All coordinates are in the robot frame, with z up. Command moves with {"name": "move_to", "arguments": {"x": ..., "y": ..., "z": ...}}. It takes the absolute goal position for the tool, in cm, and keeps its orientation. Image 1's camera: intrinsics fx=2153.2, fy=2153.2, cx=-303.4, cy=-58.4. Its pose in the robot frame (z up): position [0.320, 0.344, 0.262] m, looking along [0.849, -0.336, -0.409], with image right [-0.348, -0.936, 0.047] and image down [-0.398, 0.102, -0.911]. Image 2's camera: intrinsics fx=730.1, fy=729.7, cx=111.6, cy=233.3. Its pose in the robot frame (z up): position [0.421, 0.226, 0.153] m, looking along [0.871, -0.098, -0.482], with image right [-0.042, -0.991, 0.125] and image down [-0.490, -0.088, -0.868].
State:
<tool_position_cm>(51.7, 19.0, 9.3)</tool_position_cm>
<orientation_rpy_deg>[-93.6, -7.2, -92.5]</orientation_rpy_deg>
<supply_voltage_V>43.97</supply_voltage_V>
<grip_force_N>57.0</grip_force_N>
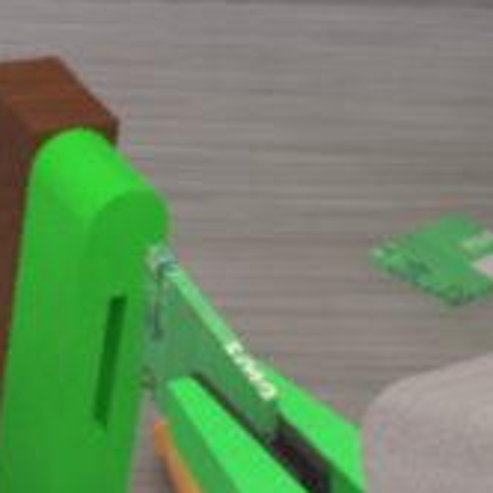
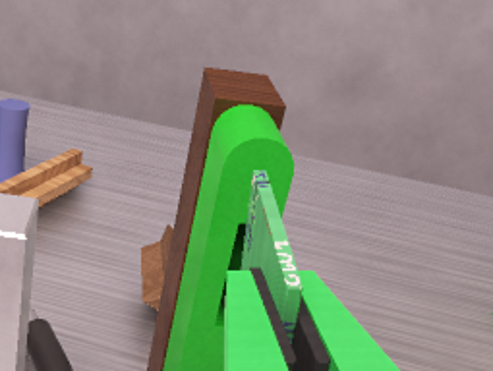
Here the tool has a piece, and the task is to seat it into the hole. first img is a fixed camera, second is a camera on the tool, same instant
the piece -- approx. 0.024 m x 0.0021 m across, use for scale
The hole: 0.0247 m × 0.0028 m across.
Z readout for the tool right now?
9.3

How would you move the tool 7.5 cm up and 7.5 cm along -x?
{"name": "move_to", "arguments": {"x": 44.2, "y": 19.0, "z": 16.8}}
